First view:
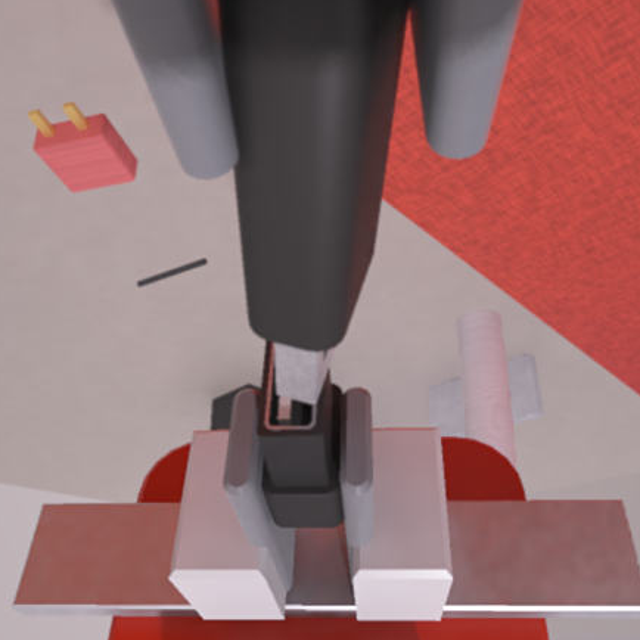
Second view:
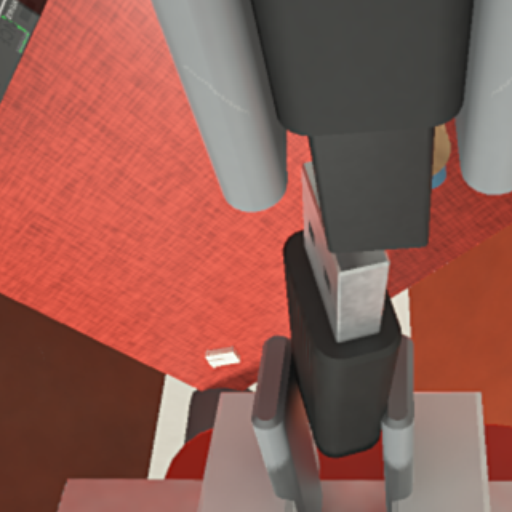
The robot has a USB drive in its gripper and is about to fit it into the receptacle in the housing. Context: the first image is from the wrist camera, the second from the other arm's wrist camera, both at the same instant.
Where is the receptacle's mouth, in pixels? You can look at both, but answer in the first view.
(292, 381)
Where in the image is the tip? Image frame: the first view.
(311, 358)
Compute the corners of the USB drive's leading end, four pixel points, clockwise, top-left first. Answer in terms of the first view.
(308, 315), (344, 324), (315, 406), (275, 395)
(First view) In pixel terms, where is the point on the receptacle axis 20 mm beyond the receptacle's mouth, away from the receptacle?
(269, 259)
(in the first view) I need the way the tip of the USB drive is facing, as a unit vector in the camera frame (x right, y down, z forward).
[-0.05, 0.55, 0.83]
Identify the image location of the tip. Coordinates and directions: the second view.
(344, 210)
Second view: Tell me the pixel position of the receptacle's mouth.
(373, 168)
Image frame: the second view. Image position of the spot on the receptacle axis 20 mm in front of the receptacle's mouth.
(381, 300)
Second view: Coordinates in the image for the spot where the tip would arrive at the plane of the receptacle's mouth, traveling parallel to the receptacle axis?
(339, 172)
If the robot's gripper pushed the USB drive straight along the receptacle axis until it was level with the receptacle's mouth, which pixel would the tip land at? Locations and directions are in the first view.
(314, 382)
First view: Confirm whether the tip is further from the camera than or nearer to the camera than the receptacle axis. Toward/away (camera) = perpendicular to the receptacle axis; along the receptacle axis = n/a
nearer
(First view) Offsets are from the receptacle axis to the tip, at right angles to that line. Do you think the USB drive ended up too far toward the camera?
Yes
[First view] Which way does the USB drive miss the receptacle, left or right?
right
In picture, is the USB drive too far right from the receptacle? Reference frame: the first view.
Yes
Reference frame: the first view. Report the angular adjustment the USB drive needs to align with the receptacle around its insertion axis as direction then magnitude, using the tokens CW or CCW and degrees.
CCW 15
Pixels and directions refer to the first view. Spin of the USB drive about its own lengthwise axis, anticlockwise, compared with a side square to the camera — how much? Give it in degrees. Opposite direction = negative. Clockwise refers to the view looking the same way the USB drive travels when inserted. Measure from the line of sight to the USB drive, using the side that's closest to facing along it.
-15
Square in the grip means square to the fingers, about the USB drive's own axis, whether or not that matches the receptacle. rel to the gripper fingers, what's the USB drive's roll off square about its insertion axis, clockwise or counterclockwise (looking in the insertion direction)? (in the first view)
clockwise
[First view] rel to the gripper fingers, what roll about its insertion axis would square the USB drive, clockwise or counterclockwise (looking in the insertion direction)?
counterclockwise
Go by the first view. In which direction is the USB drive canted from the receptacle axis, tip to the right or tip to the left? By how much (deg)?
left, 6°
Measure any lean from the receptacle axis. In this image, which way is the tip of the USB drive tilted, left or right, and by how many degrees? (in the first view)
Left, 6 degrees
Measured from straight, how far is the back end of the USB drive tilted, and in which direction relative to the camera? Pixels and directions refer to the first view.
2°, toward the camera
